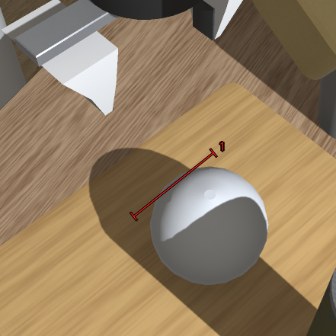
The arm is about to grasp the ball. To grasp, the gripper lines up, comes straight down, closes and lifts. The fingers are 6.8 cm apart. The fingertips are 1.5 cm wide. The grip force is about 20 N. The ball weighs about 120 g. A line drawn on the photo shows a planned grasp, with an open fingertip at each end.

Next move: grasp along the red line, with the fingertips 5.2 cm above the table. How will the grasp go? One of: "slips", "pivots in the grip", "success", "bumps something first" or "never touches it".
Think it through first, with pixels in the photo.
Open fingertips: [133, 216] and [213, 152]
Way in: clear.
The fingers overlap it by 1.4 cm from their tips.
They meet a corner or a slope.
That's too steep for friction to hold.
Answer: slips
